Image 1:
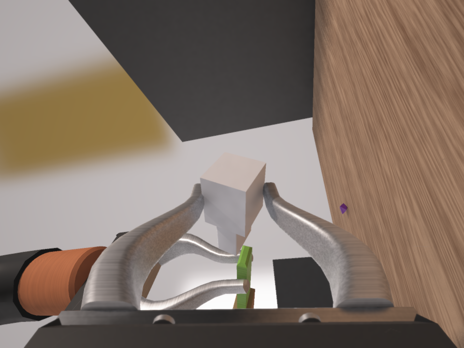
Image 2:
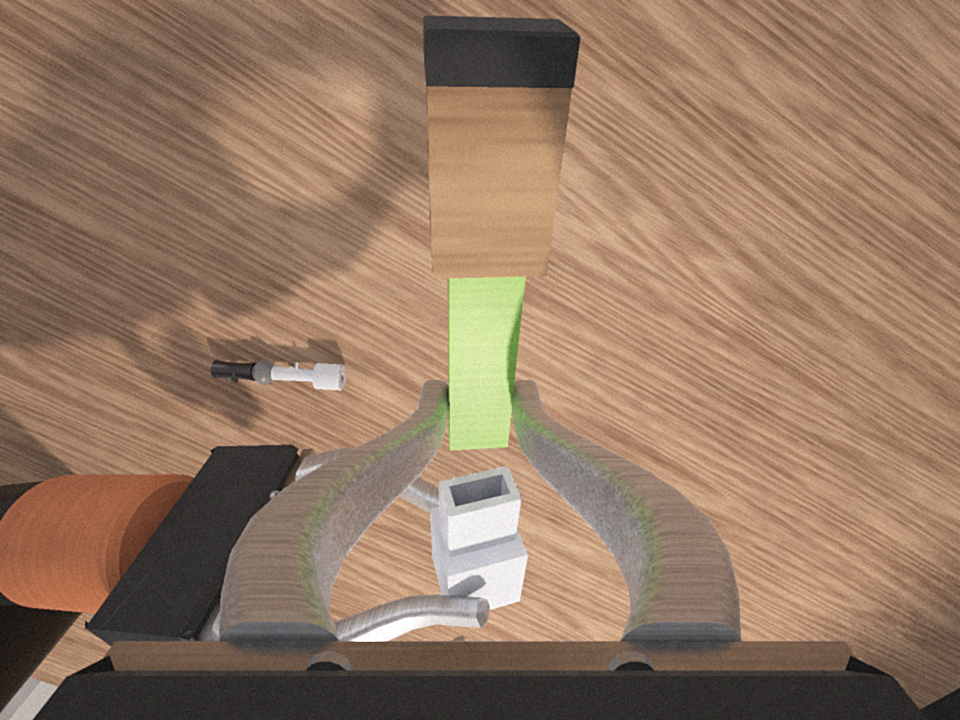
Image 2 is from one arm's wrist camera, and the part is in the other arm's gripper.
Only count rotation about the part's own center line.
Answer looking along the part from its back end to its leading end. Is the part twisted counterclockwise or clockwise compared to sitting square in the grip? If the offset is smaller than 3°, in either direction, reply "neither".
Clockwise
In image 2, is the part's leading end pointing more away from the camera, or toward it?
Toward
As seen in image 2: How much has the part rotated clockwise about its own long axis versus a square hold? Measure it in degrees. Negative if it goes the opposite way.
-27
